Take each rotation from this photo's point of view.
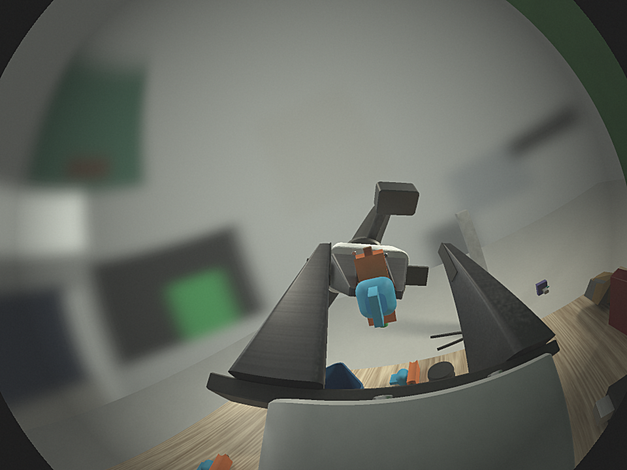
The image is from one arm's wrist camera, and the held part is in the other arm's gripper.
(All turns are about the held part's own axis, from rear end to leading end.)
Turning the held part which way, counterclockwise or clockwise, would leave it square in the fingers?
Clockwise

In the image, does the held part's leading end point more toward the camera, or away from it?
Toward
